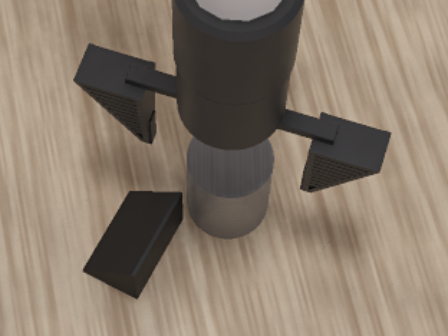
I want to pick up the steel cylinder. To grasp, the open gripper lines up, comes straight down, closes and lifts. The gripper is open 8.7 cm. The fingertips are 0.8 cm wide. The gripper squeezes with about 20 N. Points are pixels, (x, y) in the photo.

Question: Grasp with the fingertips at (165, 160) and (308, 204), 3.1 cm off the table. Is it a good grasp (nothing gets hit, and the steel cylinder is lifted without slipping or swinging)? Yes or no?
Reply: Yes
